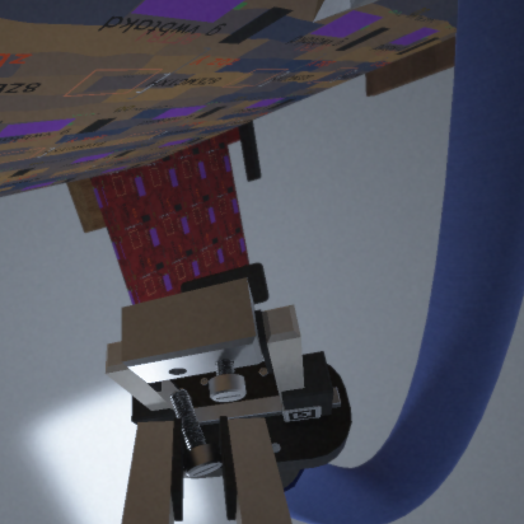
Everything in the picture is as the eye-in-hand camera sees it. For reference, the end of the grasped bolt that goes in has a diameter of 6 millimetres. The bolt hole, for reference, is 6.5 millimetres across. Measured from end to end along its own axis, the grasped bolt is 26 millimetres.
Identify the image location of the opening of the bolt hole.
[177, 371]
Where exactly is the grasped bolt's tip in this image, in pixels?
[178, 393]
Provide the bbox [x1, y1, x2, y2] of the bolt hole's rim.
[168, 367, 187, 375]
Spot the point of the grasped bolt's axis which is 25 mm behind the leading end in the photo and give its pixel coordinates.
[204, 467]
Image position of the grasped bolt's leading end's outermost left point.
[169, 396]
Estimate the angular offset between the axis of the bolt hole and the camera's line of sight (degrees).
68°
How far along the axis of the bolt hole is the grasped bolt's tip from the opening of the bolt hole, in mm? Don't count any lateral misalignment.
9.2 mm
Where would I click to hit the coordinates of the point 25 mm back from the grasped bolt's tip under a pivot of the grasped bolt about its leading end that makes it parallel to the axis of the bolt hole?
[183, 474]
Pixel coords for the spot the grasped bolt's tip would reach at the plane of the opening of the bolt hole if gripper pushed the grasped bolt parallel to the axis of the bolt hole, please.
[176, 367]
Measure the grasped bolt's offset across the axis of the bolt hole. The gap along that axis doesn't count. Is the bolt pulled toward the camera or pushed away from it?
pulled
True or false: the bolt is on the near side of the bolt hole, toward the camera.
True
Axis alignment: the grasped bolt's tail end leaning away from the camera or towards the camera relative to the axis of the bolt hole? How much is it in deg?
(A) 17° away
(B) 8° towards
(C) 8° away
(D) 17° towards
B
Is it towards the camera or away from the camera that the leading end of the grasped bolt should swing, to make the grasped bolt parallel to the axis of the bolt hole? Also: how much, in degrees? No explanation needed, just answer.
towards, 8°
